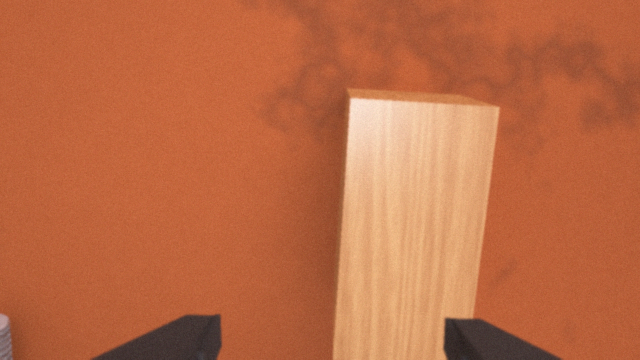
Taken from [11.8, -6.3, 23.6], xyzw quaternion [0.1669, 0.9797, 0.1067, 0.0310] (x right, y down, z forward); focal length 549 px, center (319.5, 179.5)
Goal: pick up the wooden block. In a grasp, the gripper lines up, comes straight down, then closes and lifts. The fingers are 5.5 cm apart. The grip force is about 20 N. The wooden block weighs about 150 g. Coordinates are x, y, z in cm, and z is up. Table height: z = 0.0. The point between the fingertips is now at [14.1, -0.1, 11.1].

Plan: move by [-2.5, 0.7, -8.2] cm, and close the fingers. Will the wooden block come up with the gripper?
Yes.
